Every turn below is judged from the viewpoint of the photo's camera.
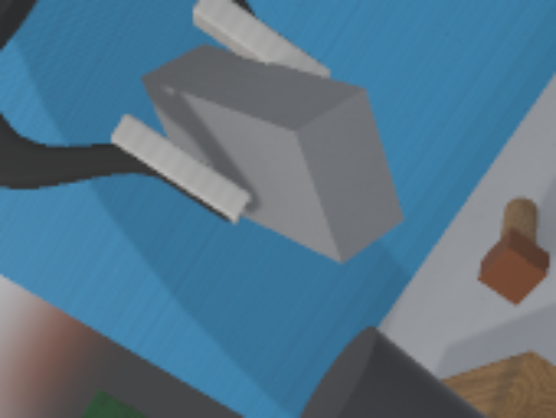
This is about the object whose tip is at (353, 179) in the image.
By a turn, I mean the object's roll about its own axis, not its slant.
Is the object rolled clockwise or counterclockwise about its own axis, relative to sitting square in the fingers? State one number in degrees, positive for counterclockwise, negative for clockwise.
-28

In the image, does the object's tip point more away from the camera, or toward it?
toward

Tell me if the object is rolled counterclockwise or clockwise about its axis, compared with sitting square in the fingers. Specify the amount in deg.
28° clockwise
